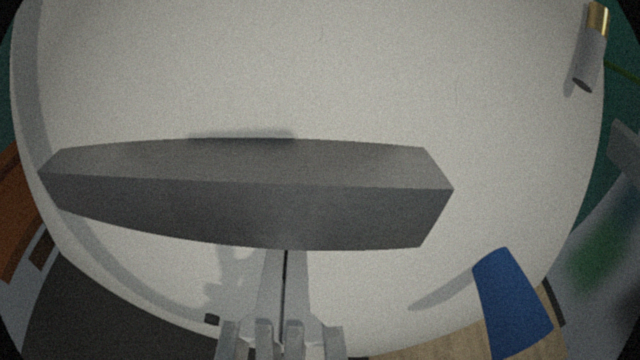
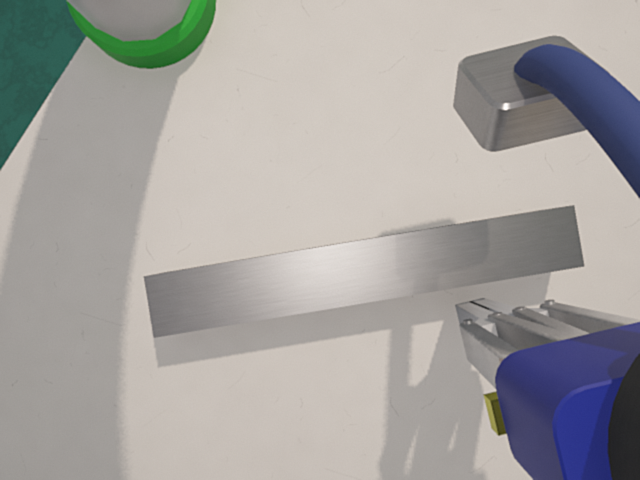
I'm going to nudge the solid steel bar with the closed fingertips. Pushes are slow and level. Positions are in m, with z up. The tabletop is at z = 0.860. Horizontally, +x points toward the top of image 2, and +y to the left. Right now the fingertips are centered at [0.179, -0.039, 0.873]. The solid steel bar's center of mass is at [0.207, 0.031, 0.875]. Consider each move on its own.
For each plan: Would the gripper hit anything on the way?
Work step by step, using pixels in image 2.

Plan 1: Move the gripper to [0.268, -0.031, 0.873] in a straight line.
Path of the gripper's tip: [472, 313] to [458, 172]
Height above the table: 0.013 m to 0.013 m
After 0.013 m, a finger hits the solid steel bar at [495, 280].
Answer: Yes

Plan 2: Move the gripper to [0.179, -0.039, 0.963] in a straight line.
Path of the gripper's tip: [472, 313] to [563, 356]
Height above the table: 0.013 m to 0.103 m
Nothing is in the way.
Answer: No

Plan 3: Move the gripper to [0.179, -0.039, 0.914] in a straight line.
Path of the gripper's tip: [472, 313] to [504, 328]
Height above the table: 0.013 m to 0.054 m
Nothing is in the way.
Answer: No

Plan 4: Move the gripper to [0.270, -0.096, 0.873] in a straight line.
Path of the gripper's tip: [472, 313] to [562, 169]
Height above the table: 0.013 m to 0.013 m
After 0.016 m, a finger hits the solid steel bar at [512, 278].
Answer: Yes
